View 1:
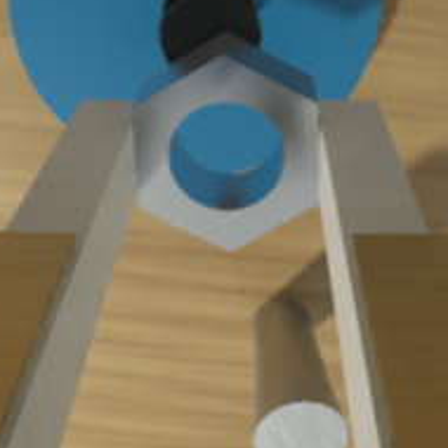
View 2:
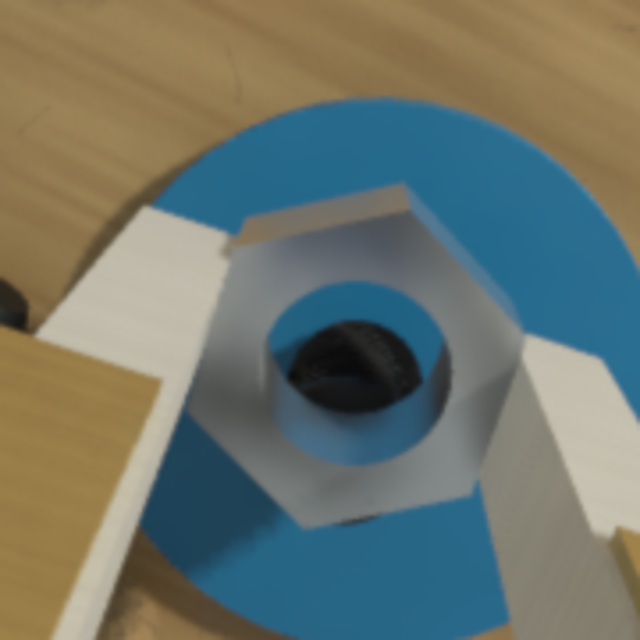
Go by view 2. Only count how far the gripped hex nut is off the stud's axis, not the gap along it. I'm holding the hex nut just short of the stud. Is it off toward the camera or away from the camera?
It's off toward the camera.

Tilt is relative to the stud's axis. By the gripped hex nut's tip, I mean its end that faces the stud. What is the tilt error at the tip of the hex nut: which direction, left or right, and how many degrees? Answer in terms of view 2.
Left, 4°

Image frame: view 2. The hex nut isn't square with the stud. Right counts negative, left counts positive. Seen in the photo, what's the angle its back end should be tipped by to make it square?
4°

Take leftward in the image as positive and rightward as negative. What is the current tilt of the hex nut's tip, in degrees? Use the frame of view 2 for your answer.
4°
